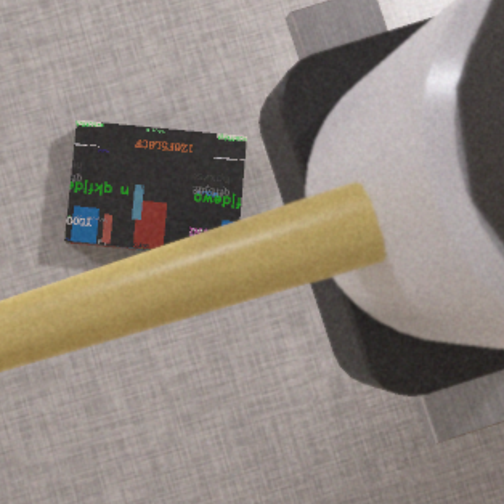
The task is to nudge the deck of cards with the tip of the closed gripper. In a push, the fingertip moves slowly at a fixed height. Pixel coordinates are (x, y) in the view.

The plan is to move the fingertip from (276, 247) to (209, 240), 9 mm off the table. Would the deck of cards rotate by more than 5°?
Yes
